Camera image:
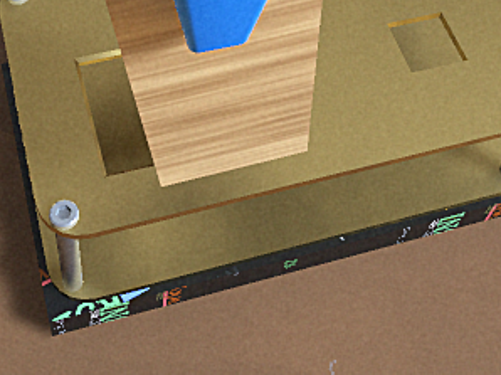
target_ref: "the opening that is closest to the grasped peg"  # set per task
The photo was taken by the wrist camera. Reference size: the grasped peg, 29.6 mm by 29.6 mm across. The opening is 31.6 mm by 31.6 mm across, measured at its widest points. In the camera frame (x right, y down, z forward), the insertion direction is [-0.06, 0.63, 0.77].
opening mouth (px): (156, 100)
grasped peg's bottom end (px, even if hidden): (217, 103)
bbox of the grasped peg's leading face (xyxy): [140, 31, 299, 181]
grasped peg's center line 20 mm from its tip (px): (212, 61)
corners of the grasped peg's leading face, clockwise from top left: (140, 61), (263, 31), (299, 149), (166, 181)
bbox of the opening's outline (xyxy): [78, 35, 237, 172]
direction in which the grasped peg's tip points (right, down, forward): [0.06, 0.52, 0.85]
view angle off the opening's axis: 32 deg
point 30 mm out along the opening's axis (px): (158, 27)
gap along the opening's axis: 29.4 mm
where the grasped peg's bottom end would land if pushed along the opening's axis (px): (208, 170)
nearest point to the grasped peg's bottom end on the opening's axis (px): (158, 29)
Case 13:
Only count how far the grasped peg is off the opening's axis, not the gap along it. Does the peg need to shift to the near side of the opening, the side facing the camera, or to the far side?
far
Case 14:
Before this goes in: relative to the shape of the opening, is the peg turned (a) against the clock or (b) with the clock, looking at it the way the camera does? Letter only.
b
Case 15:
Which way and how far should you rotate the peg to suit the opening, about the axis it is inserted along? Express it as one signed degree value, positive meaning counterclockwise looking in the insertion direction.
+3°
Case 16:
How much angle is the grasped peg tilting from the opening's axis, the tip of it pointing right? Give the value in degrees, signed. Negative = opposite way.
6
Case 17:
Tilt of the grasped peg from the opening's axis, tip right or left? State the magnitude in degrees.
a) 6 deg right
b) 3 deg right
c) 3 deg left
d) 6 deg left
a
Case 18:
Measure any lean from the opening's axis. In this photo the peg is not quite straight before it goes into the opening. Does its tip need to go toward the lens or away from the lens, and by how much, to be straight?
Toward the lens, 9°
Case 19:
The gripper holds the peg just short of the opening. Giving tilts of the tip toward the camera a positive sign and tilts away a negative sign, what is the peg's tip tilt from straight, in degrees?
-9°
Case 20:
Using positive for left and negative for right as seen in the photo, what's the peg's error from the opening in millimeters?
-13.6 mm
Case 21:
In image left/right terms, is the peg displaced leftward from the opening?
No
